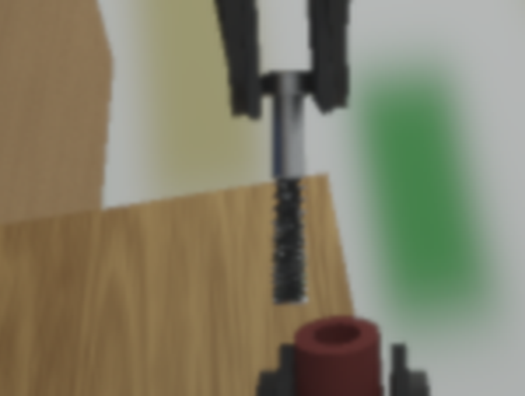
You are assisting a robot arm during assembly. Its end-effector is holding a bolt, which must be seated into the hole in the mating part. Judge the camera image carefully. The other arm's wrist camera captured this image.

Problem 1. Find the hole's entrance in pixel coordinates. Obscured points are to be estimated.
(336, 333)
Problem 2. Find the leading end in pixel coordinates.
(289, 302)
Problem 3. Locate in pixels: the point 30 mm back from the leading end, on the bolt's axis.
(287, 107)
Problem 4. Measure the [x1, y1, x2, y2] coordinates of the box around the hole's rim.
[312, 323, 361, 345]
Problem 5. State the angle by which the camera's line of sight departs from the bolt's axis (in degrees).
81 deg
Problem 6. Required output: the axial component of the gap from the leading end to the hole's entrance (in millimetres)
1.5 mm
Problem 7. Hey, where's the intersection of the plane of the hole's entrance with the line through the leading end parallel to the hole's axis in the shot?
(289, 312)
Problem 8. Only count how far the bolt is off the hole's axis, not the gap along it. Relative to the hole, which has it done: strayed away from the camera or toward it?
away
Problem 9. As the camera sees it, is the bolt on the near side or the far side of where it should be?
the far side
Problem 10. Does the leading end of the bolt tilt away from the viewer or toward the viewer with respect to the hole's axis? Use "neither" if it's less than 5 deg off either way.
Toward
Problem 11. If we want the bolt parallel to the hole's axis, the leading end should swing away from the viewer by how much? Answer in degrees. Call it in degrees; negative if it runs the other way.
12
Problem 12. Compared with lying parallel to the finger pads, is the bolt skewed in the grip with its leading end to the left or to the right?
Left
